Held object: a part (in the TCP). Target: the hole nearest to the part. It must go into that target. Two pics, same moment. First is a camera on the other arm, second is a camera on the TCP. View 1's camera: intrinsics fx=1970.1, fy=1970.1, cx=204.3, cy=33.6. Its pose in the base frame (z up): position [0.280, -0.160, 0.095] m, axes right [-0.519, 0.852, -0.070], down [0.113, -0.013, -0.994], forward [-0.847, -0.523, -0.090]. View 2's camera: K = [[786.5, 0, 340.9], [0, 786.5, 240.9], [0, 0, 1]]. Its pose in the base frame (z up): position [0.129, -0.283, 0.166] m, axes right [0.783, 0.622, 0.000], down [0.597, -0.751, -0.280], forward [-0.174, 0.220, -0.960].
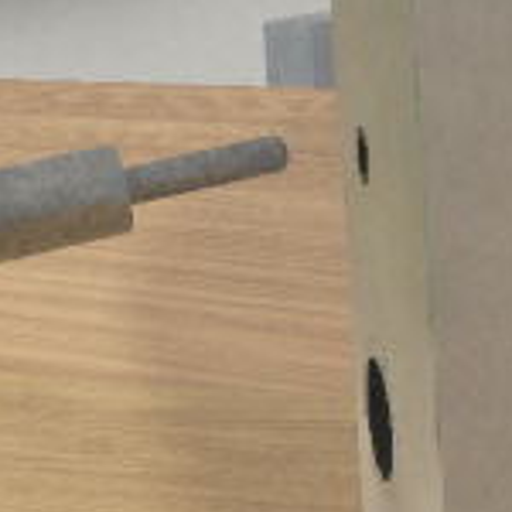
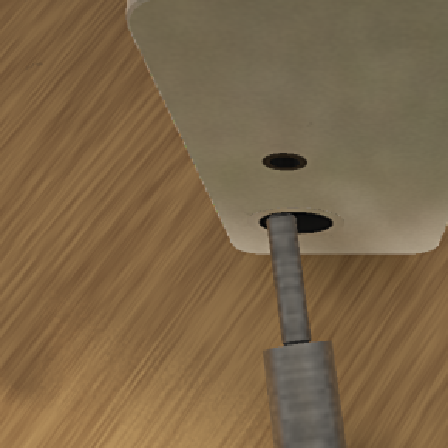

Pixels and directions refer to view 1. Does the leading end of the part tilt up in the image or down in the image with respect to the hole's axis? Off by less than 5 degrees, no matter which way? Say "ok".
up
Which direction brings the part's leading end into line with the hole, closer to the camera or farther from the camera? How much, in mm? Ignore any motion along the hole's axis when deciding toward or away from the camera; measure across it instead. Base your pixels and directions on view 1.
0.2 mm closer
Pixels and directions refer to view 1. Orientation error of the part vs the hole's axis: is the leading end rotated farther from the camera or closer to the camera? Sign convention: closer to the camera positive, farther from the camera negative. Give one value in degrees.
-7
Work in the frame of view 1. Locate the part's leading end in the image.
(283, 151)
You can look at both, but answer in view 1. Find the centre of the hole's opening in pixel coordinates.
(362, 155)
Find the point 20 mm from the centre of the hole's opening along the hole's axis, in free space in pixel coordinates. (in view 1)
(174, 172)
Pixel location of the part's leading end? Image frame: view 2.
(280, 215)
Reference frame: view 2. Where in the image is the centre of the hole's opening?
(284, 162)
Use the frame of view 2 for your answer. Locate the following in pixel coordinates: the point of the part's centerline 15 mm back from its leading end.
(294, 323)
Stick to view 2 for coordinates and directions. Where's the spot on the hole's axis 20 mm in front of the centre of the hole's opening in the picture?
(281, 300)
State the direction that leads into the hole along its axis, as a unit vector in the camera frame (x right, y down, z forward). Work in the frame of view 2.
[0.00, -0.96, 0.28]
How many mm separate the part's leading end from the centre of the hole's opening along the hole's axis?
8.3 mm
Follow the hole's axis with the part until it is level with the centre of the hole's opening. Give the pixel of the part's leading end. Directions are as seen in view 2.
(281, 158)
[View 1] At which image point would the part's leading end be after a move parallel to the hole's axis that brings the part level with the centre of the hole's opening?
(361, 144)
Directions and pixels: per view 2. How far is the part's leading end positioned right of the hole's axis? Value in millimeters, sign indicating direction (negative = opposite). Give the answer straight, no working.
-0.5
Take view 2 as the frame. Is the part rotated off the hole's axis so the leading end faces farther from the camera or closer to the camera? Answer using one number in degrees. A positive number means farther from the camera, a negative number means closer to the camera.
-6
